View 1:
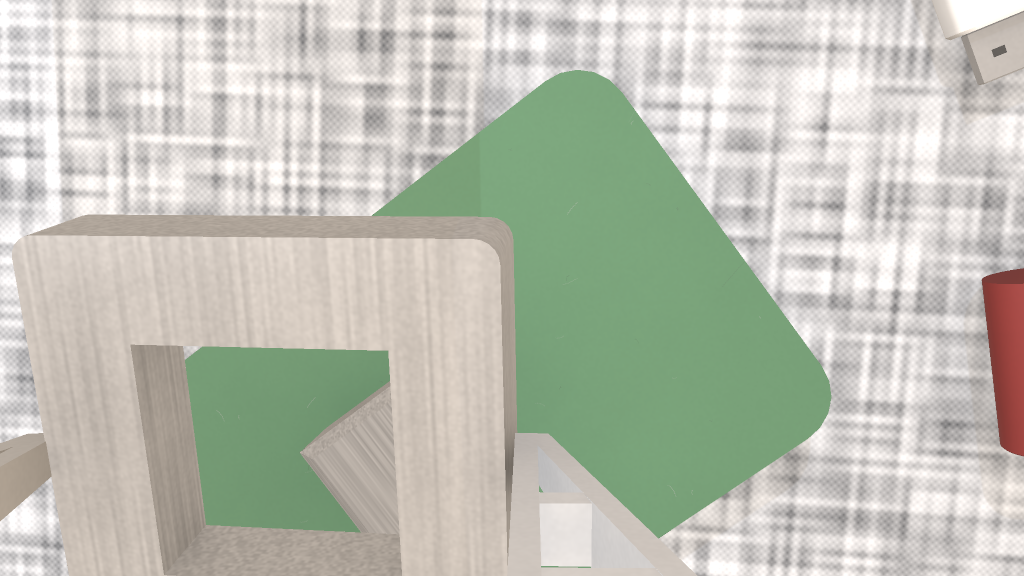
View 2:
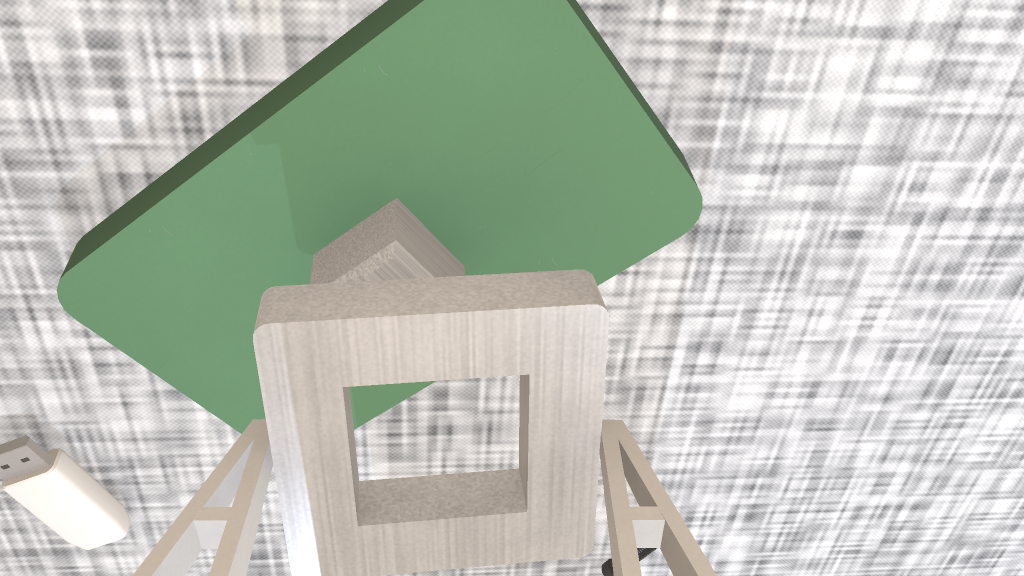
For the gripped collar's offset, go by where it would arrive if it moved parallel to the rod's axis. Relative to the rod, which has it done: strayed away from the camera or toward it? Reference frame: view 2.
away
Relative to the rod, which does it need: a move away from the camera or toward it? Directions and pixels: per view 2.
toward
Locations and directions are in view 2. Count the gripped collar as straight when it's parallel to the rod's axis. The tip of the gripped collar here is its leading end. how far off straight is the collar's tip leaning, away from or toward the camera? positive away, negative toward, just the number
+9°
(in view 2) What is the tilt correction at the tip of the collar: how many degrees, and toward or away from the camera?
9° toward the camera
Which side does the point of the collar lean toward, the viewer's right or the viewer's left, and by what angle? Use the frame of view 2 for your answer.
The viewer's left, 2°
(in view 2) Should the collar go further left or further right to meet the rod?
left
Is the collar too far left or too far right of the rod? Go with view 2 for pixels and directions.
right
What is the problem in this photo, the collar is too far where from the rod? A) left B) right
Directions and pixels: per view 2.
B
